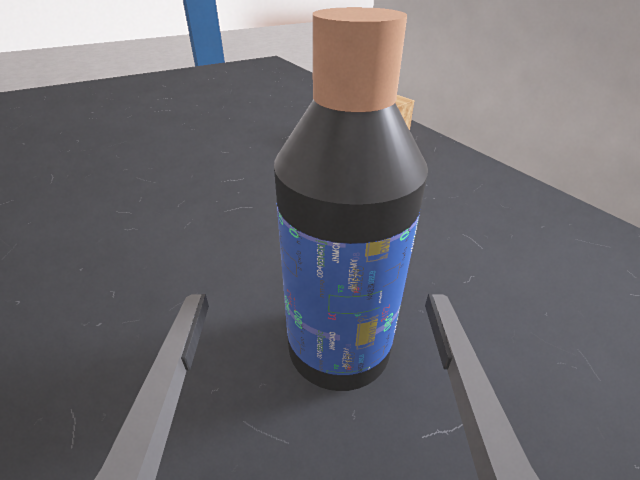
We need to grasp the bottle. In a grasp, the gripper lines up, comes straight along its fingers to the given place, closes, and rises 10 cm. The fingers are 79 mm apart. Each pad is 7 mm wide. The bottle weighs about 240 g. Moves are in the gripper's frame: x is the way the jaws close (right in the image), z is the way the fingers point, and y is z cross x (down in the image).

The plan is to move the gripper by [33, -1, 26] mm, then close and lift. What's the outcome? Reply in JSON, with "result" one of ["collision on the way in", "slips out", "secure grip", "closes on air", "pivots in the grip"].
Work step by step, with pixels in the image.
Open fingertips: [300, 250] and [490, 250]
Their height above the table: 79 mm
Way in: a finger hits the bottle at [299, 273].
Answer: {"result": "collision on the way in"}
